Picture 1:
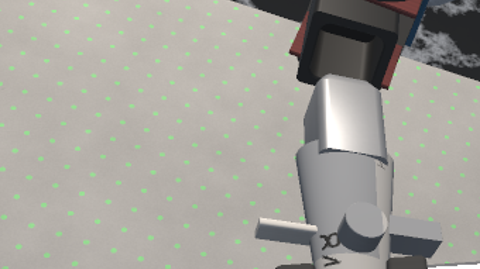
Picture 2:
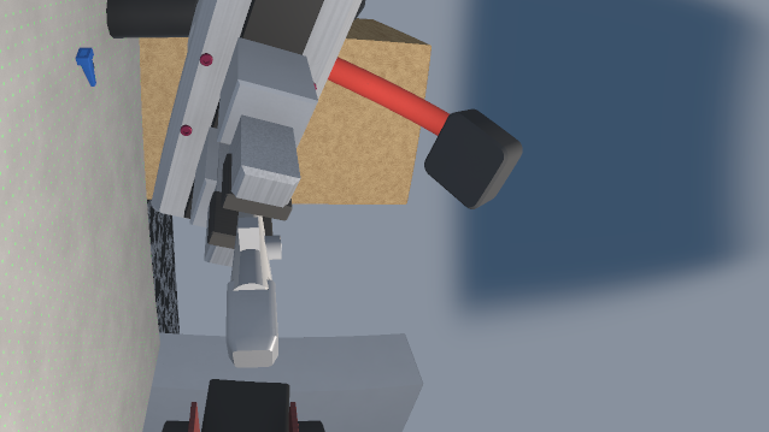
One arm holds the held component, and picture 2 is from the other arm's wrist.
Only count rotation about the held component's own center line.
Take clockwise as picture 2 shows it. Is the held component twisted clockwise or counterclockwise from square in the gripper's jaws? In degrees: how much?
20° counterclockwise
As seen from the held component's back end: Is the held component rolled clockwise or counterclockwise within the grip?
clockwise
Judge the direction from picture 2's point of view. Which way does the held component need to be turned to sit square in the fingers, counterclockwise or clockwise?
clockwise
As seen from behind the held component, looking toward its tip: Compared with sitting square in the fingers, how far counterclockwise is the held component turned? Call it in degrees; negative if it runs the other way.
-20
